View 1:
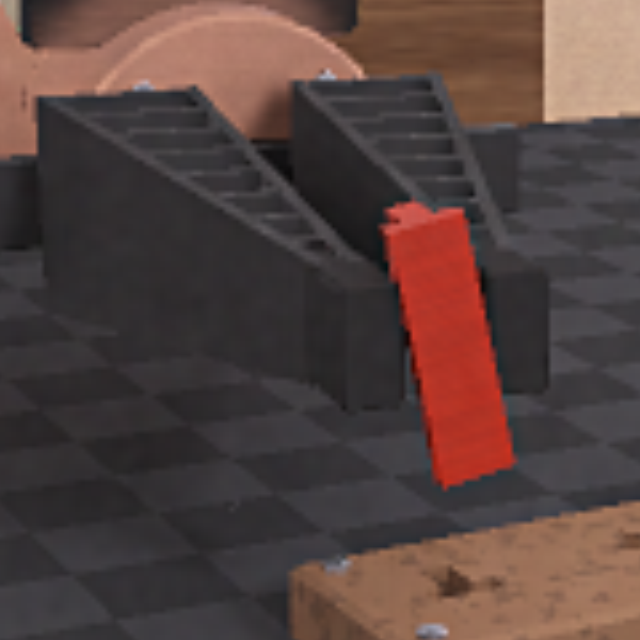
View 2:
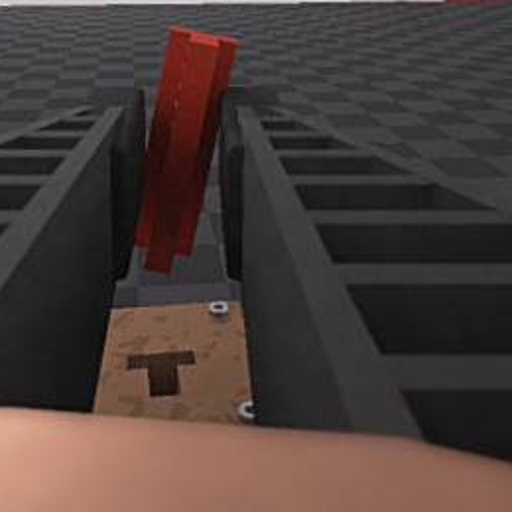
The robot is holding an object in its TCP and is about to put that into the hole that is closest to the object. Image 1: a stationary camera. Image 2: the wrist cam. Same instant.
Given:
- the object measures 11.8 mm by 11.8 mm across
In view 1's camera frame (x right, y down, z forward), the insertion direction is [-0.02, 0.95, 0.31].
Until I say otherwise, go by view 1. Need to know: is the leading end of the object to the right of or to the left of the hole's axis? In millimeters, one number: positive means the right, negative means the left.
2.3
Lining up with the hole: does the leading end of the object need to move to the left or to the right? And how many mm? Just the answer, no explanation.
2.3 mm left
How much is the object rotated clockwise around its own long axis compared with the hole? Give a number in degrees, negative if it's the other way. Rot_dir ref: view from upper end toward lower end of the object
8
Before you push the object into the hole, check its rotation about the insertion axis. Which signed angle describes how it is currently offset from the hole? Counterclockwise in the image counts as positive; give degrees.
-8°
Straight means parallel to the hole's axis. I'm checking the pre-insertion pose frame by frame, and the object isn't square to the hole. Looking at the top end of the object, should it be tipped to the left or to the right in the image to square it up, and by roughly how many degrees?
To the right, about 11°
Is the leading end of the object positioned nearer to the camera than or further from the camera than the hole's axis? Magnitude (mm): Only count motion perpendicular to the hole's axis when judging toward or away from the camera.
3.9 mm nearer
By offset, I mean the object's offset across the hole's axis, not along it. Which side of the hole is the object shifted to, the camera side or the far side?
The camera side, 3.9 mm.
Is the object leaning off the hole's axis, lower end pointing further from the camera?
yes
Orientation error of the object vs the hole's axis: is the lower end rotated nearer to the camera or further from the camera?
further
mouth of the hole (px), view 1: [450, 580]
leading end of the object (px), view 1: [465, 464]
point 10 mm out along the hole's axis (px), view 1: [450, 520]
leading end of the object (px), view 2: [158, 256]
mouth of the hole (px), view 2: [163, 373]
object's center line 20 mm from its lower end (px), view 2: [180, 152]
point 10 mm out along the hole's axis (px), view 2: [162, 323]
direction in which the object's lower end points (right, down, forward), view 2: [-0.20, 0.96, 0.21]
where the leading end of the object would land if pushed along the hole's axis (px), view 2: [159, 358]
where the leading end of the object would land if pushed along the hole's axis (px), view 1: [465, 589]
